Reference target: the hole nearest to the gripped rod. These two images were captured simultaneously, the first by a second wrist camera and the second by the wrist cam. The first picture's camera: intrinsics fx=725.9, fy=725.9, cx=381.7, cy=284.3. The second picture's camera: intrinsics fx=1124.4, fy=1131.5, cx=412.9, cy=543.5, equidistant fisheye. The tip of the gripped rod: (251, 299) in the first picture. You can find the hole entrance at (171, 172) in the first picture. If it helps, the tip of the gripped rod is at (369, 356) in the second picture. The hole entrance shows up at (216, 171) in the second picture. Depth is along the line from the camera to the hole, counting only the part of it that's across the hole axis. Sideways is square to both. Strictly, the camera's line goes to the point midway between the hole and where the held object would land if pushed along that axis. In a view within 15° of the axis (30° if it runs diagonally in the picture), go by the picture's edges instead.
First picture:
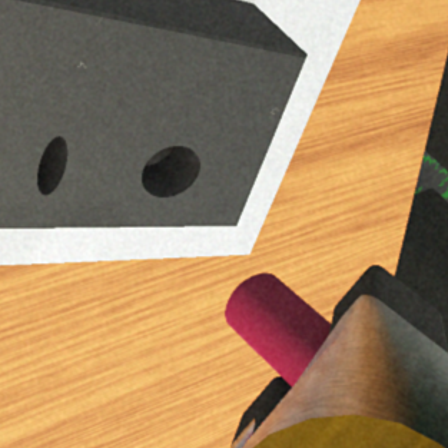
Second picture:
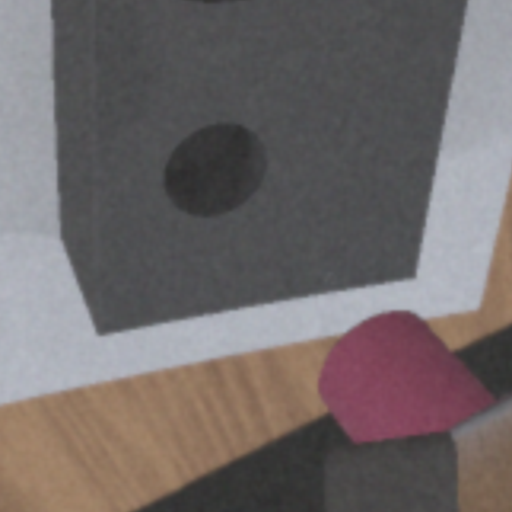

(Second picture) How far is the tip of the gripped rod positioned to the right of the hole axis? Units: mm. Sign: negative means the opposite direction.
2.9
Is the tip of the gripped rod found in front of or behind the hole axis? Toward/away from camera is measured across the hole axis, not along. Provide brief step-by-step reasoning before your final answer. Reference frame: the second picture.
The second picture: leading end at (369, 356), hole at (216, 171)
The first picture: leading end at (251, 299), hole at (171, 172)
Let g be the gap along the axis, d the offset away from the second picture's camera, and s the offset to the right in the second picture
s ≈ 2.9 mm
In the second picture it looks 19.0 mm out along the axis: 0.58 g + 0.81 d - 0.02 s = 19.0
In the first picture it looks -1.8 mm across the axis (right is positive): 0.96 d + 0.28 s = -1.8
Solving: g = 36.7 mm, d = -2.7 mm
Answer: In front
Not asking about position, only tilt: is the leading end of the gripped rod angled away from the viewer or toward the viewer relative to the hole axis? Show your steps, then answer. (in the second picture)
Leading end at (369, 356)
10 mm back along its center line: (439, 439)
If it were straight, that would be at (422, 440)
The difference has a component of 10.2 px away from the viewer
At about 7.96 px/mm, that's 10.2 / 7.96 = 1.3 mm
Its back end leans asin(1.3 / 10) = 7° that way, so its leading end points toward the viewer
Answer: Toward
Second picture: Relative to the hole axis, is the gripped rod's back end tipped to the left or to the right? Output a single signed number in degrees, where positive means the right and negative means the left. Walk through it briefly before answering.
Leading end at (369, 356)
10 mm back along its center line: (439, 439)
If it were straight, that would be at (422, 440)
The difference has a component of 15.1 px to the right
At about 13.22 px/mm, that's 15.1 / 13.22 = 1.1 mm
Its back end leans asin(1.1 / 10) = 6° that way, so its leading end points to the left
Answer: 6
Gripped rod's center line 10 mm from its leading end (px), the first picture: (290, 335)
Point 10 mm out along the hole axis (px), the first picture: (195, 204)
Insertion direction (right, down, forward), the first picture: [-0.57, -0.65, 0.50]
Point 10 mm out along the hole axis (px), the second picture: (246, 221)
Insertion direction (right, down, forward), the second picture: [-0.42, -0.72, 0.54]
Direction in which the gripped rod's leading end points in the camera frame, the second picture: [-0.56, -0.71, 0.43]
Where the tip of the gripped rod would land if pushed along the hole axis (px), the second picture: (228, 138)
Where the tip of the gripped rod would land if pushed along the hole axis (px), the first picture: (154, 165)
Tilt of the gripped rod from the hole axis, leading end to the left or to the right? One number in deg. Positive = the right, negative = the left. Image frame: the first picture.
-9
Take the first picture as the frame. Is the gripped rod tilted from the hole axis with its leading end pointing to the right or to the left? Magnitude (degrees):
Left, 9 degrees
